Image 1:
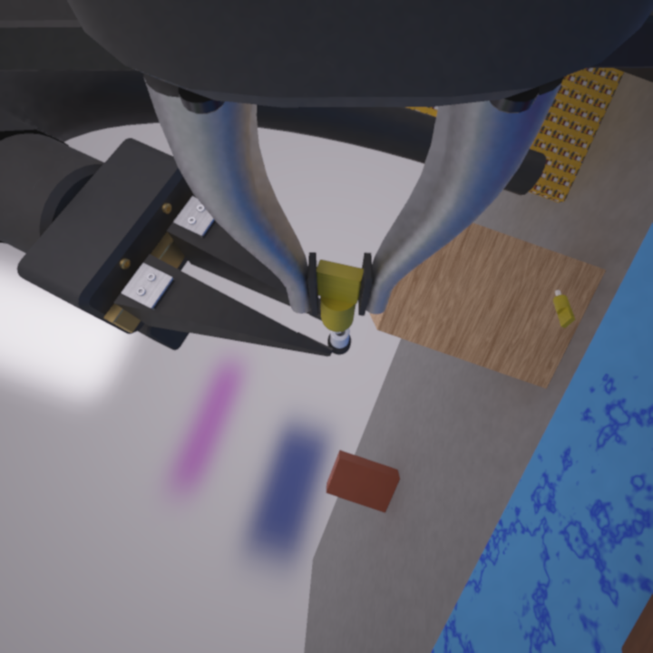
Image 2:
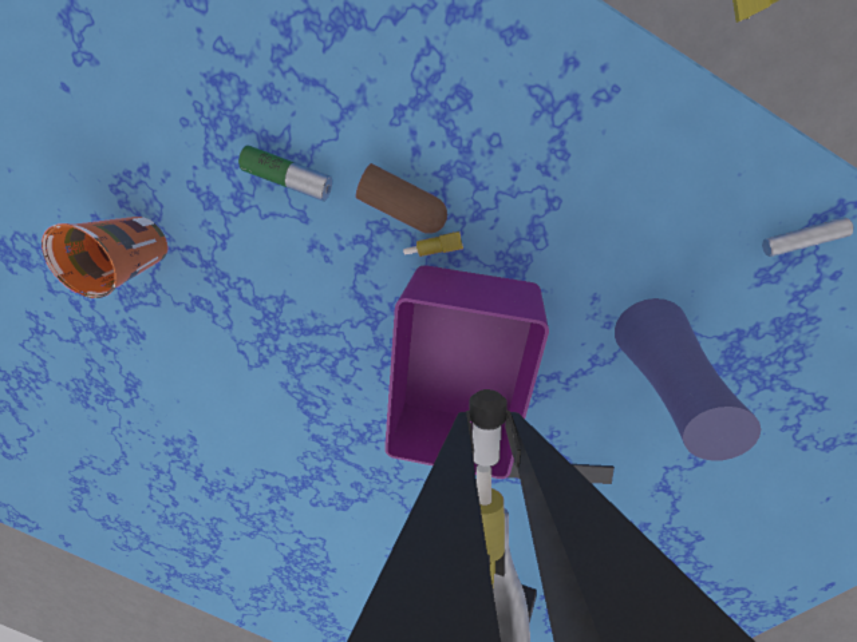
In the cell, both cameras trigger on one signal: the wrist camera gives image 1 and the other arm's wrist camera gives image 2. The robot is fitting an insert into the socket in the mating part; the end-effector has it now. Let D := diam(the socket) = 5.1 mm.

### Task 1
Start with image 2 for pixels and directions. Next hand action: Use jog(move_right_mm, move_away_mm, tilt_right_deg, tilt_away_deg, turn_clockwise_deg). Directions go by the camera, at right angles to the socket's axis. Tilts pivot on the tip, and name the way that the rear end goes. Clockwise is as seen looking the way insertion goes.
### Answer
jog(0.3, 1.5, -4, 1, 0)
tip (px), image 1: (336, 328)
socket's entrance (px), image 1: (340, 331)
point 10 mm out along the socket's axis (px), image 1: (340, 324)
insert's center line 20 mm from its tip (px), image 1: (337, 309)
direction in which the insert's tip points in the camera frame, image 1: [0.01, 0.39, 0.92]
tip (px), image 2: (483, 468)
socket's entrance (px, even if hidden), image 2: (485, 458)
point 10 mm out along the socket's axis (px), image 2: (483, 482)
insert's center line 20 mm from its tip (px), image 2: (485, 516)
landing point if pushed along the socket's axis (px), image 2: (484, 461)
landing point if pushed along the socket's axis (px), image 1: (336, 330)
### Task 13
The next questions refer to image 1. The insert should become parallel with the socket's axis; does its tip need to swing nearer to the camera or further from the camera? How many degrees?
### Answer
4° further
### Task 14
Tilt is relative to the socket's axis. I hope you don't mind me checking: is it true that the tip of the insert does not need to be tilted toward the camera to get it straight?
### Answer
Yes
